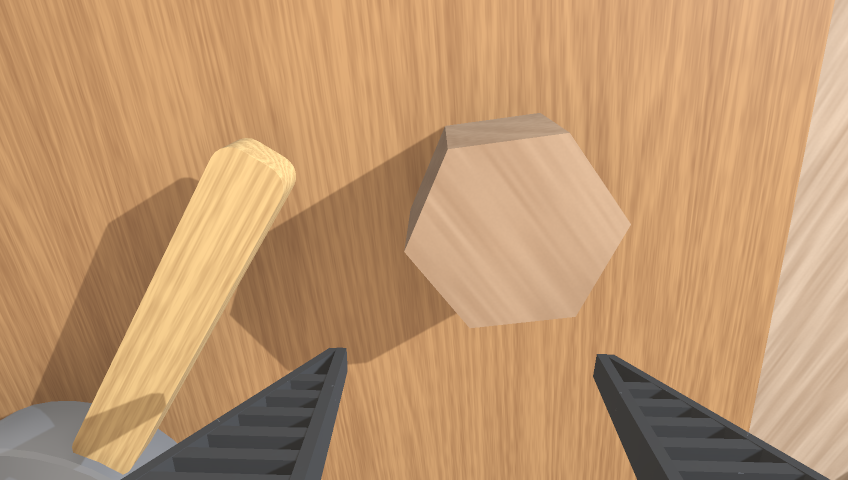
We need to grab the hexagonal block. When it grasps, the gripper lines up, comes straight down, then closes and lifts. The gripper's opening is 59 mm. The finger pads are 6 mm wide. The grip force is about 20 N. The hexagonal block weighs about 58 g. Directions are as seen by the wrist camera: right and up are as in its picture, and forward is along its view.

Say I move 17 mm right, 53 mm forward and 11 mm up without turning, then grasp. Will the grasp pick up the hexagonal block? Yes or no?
No

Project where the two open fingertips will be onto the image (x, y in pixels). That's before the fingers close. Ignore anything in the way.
[418, 290] and [589, 293]

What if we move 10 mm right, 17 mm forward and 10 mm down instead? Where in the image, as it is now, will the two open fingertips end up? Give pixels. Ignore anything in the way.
[394, 381] and [612, 386]

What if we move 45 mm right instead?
[537, 359] and [787, 365]

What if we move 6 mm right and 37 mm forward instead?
[384, 331] and [573, 335]
